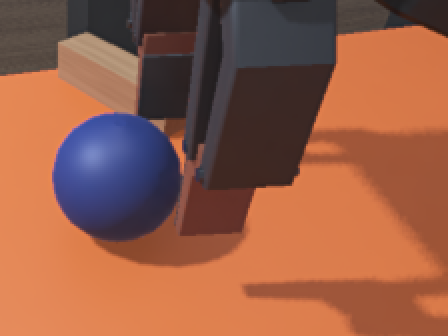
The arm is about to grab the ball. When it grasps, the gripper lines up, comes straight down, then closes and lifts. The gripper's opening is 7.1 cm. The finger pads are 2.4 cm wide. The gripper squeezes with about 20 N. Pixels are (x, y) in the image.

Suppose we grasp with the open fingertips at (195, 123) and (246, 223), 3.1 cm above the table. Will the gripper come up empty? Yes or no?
Yes
